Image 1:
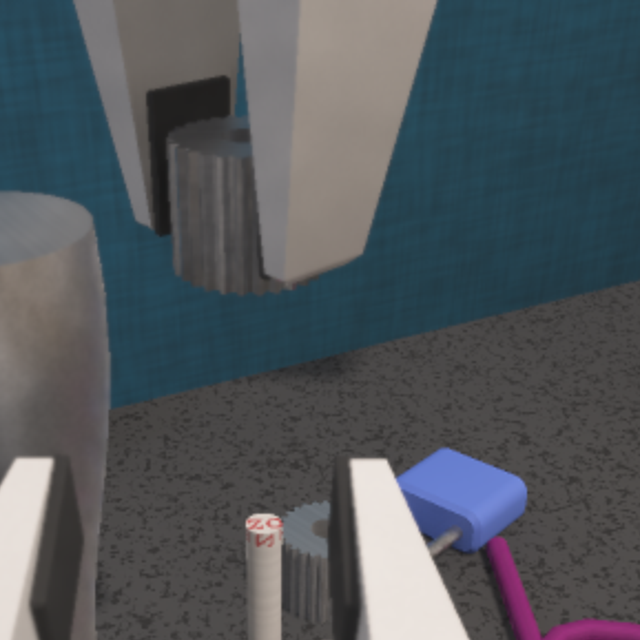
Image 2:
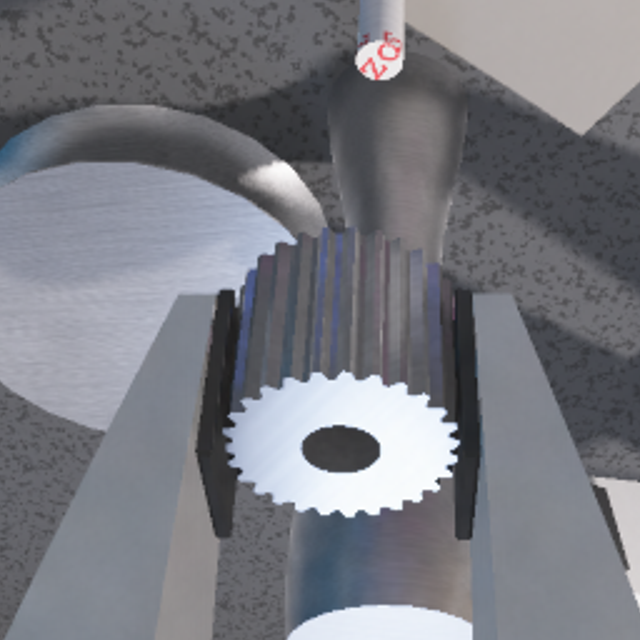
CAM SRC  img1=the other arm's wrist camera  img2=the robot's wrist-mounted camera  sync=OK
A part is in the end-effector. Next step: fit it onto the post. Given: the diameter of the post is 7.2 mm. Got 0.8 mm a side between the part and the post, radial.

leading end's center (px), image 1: [249, 265]
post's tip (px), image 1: [263, 523]
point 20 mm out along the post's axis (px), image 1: [263, 435]
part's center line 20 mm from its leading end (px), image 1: [248, 144]
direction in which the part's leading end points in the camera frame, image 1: [0.01, 0.81, 0.58]
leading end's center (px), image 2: [347, 306]
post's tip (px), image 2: [379, 61]
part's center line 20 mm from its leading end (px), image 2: [341, 439]
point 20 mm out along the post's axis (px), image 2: [376, 140]
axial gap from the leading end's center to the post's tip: 52 mm
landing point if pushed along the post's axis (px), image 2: [361, 62]
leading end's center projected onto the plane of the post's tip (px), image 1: [253, 518]

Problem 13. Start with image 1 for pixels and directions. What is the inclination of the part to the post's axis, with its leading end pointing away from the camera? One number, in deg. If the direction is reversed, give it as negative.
0

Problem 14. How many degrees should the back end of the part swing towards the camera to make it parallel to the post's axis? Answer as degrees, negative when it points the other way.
0

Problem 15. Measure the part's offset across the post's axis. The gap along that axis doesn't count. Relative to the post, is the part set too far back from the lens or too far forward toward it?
Too far back from the lens, 2 mm.

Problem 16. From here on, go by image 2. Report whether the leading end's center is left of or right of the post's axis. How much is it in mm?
left, 3 mm

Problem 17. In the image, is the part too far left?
Yes

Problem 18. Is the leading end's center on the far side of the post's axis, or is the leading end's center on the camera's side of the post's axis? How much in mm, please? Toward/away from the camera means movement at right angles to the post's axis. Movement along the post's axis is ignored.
0 mm

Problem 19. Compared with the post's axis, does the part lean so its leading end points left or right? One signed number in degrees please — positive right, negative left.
-1
